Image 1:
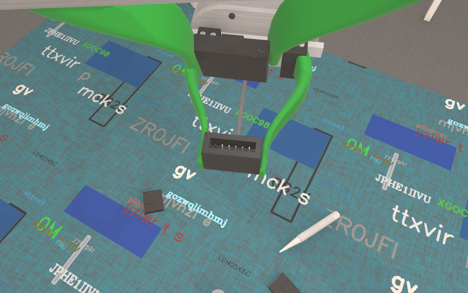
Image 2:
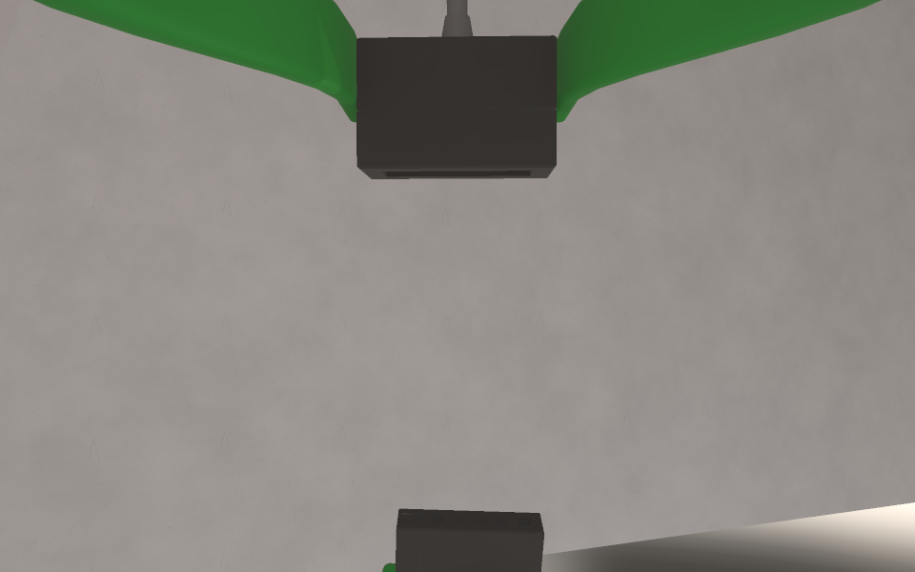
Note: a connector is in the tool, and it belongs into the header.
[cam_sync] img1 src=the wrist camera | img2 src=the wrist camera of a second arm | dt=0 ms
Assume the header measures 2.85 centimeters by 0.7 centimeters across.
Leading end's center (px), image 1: (235, 72)
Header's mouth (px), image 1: (232, 144)
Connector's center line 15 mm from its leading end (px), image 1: (232, 56)
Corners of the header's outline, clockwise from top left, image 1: (210, 137), (256, 142), (255, 152), (208, 147)
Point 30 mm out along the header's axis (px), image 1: (231, 118)
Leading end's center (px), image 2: (470, 519)
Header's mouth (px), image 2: (457, 173)
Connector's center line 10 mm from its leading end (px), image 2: (467, 563)
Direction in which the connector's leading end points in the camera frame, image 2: [0.04, -0.96, -0.27]
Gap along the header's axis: 67.2 mm
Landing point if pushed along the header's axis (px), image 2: (470, 173)
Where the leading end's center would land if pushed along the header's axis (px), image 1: (236, 144)

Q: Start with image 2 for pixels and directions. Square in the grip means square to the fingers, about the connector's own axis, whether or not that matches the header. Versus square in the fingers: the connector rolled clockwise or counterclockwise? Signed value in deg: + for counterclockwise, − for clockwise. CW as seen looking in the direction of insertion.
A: -11

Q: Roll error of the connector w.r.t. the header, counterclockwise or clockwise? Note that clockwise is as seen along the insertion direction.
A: Clockwise

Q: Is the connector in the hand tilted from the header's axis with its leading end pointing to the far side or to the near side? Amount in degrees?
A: Near side, 15°

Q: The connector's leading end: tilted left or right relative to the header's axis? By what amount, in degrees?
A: Right, 3°

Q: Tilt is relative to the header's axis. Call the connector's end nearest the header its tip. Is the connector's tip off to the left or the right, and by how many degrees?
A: The right, 3°
